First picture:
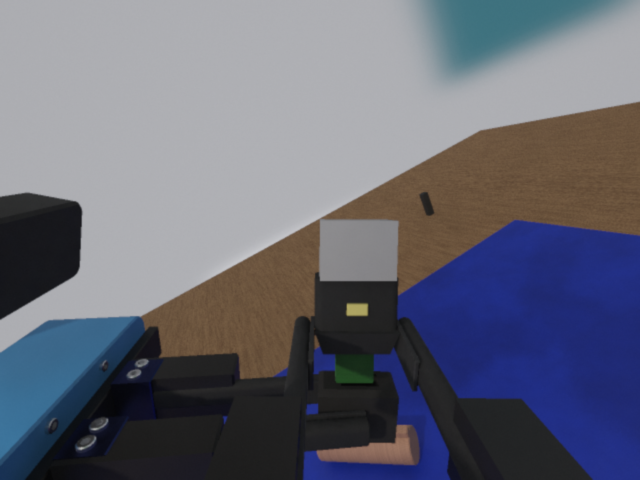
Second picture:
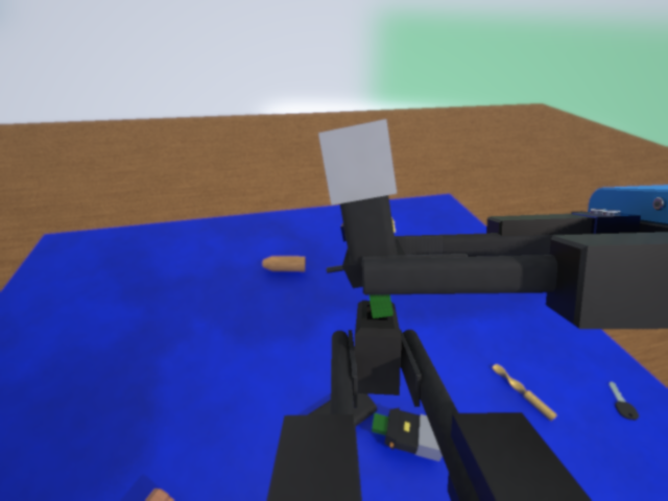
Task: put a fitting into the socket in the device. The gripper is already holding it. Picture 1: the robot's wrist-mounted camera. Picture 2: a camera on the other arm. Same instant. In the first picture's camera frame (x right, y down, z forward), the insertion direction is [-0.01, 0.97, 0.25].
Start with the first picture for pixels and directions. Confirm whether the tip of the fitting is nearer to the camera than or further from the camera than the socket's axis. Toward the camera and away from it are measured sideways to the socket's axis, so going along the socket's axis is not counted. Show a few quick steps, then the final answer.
The first picture: tip at (353,378), socket at (359,379)
The second picture: tip at (382,309), socket at (376,312)
Let g be the gap along the axis, d the offset away from the first picture's camera, and s the offset to the right in the first picture
s ≈ -2.4 mm
In the first picture it looks 0.3 mm out along the axis: 0.79 g + 0.61 d + 0.01 s = 0.3
In the second picture it looks 2.1 mm across the axis (right is positive): -0.99 d + 0.11 s = 2.1
Solving: g = 2.3 mm, d = -2.4 mm
Answer: nearer
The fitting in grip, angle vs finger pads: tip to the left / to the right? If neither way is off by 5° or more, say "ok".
ok
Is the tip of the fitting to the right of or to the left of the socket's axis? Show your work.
Tip at (353,378), socket at (359,379)
Gap along the axis ≈ 2.3 mm
Pushed straight in, it lands at (353,382)
Its miss has a component of 5.5 px to the left
Scale that way ≈ 2.31 px/mm
Offset = 5.5 / 2.31 = 2.4 mm
Answer: left
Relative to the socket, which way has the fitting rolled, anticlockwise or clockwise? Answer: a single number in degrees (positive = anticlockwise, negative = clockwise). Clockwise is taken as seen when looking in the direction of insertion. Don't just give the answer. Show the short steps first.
Across its tip, its midline runs from (336,378) to (371,378)
Matched to the socket, that would run from (336,378) to (371,378)
So it's rolled about 0°
Answer: 0
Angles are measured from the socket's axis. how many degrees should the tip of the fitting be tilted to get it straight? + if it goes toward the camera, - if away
-9°
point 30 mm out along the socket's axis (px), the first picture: (362,317)
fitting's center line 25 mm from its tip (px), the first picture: (354,321)
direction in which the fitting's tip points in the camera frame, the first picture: [-0.01, 1.00, 0.09]
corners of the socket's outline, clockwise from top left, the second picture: (367,304), (385,305), (387,320), (366,319)
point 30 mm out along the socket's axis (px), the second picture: (377,239)
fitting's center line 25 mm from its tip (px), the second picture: (372,248)
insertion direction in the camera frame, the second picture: [0.01, 0.98, 0.20]
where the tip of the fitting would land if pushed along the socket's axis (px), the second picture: (382,314)
